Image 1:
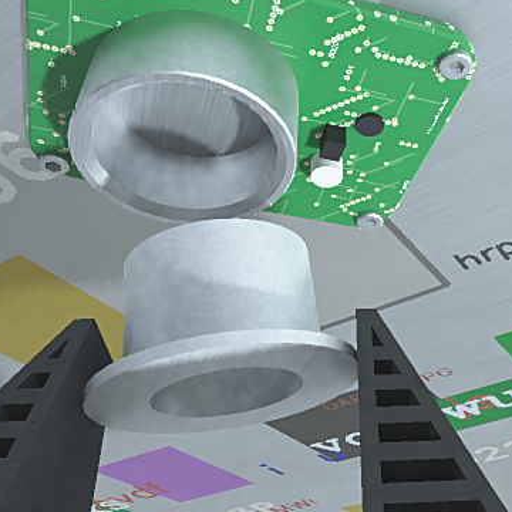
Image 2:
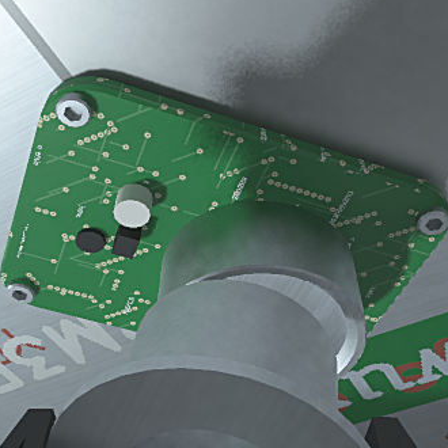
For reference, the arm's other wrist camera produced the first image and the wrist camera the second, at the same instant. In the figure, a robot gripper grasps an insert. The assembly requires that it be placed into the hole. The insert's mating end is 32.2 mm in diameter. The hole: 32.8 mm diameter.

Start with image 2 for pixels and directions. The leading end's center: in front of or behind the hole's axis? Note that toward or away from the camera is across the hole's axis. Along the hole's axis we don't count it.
In front
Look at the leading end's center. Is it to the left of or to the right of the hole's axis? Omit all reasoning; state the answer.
Left
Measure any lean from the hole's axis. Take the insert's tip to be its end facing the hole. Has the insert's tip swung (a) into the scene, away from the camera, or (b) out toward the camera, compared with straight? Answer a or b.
a
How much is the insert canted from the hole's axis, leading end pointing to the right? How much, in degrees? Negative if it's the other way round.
8
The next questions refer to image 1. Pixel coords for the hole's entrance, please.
(184, 158)
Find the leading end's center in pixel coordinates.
(218, 264)
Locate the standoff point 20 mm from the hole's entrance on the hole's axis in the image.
(168, 249)
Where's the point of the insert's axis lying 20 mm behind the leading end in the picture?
(226, 374)
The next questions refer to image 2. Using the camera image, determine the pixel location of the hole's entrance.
(260, 341)
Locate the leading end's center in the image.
(234, 362)
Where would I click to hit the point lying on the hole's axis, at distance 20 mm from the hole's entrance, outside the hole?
(264, 444)
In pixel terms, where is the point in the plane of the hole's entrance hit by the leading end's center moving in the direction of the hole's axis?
(234, 293)
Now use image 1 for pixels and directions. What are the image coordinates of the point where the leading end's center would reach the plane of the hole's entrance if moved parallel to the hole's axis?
(225, 203)
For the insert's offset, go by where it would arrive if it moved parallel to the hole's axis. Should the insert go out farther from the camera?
No
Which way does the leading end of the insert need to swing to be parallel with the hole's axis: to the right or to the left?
Right
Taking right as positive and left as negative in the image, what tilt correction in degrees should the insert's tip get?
10°
